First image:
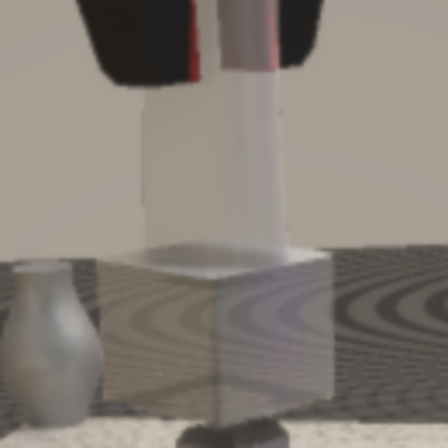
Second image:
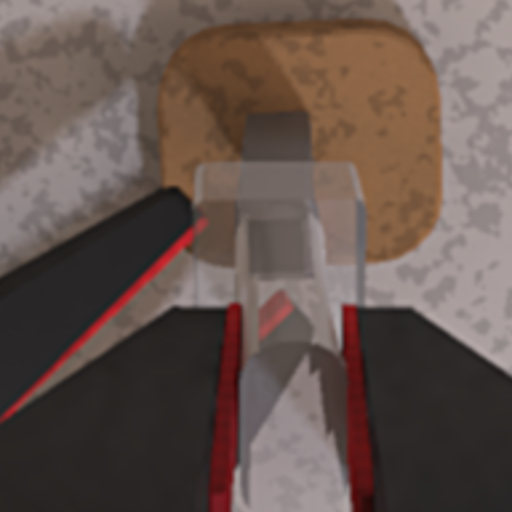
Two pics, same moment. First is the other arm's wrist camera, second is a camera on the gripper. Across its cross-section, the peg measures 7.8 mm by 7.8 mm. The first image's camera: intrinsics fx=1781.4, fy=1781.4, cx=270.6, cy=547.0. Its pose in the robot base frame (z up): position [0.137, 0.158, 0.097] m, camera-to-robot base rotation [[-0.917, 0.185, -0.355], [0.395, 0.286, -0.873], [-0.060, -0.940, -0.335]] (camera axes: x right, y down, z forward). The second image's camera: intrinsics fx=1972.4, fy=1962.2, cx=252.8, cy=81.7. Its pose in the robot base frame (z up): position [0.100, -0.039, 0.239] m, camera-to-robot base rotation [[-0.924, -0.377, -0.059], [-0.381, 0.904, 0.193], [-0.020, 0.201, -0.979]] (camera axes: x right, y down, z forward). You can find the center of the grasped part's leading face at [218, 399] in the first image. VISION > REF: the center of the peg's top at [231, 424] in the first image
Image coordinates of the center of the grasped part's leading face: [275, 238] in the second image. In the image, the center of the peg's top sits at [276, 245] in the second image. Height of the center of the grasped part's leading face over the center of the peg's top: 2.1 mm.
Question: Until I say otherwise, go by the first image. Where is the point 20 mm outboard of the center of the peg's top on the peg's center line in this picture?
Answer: [216, 203]
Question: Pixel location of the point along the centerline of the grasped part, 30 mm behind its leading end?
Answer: [209, 58]
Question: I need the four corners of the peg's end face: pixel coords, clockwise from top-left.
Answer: [183, 427], [229, 411], [279, 420], [233, 437]
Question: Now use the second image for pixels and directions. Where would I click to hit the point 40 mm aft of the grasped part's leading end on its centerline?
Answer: [290, 394]
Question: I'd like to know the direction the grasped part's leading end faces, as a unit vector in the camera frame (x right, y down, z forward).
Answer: [-0.02, -0.22, 0.97]
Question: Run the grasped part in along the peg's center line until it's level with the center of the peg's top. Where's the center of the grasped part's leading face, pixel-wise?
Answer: [276, 232]
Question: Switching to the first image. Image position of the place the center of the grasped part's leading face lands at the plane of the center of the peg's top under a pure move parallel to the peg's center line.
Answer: [220, 421]
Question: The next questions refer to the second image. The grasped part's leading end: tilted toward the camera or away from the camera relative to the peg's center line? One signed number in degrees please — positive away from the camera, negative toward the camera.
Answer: -1
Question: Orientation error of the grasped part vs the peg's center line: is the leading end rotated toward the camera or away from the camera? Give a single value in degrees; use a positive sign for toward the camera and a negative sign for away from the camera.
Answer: 1
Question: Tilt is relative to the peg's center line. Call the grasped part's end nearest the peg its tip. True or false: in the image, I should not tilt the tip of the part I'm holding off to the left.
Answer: True
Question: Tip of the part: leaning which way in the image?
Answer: Left
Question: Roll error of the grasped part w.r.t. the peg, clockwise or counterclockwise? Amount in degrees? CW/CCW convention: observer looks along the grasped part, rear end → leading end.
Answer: clockwise, 2°
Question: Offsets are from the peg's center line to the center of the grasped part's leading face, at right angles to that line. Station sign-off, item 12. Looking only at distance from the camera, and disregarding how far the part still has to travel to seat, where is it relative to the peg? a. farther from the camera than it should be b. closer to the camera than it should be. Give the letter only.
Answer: b
